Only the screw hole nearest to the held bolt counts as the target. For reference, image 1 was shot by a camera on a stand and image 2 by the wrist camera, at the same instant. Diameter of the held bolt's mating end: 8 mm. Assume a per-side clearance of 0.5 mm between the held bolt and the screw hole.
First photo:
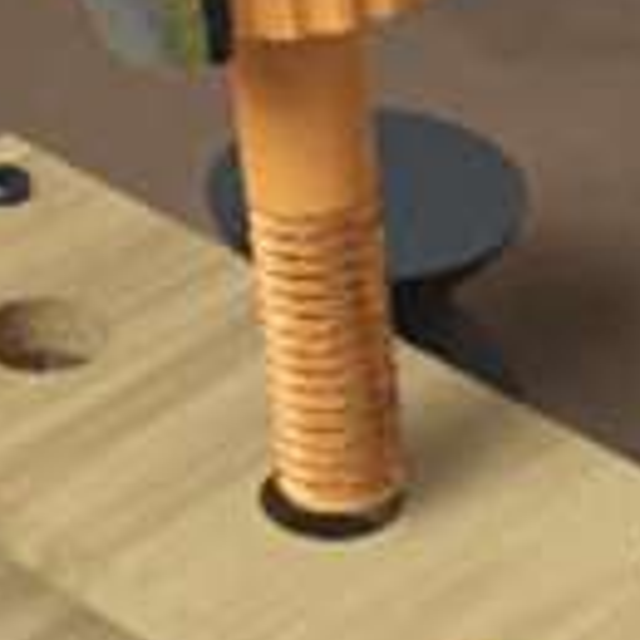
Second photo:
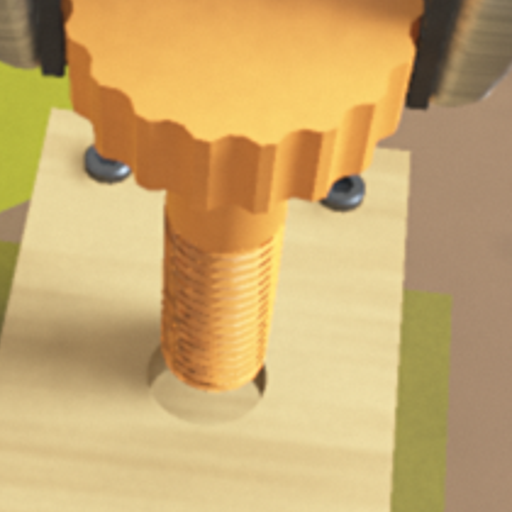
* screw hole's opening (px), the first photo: (331, 497)
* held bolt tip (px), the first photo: (344, 481)
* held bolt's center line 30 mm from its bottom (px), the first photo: (294, 31)
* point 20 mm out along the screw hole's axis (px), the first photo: (336, 220)
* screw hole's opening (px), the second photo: (207, 375)
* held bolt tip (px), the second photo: (213, 346)
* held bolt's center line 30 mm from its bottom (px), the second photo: (233, 109)
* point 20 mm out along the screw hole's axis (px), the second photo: (222, 198)
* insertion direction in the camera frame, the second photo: [-0.08, 0.57, 0.82]
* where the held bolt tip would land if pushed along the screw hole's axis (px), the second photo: (212, 362)
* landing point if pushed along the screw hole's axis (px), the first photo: (343, 507)

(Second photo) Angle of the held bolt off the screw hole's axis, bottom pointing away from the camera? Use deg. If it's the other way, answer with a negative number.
8

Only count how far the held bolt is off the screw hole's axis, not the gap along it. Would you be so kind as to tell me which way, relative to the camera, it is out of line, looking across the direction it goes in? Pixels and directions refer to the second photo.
Away from the camera

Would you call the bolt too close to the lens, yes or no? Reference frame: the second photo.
No

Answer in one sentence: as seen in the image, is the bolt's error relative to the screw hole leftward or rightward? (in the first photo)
Its error is rightward.

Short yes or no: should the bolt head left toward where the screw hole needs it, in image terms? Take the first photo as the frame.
Yes

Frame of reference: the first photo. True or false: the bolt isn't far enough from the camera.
True

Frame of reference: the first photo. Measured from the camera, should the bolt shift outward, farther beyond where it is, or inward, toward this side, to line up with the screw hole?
Outward
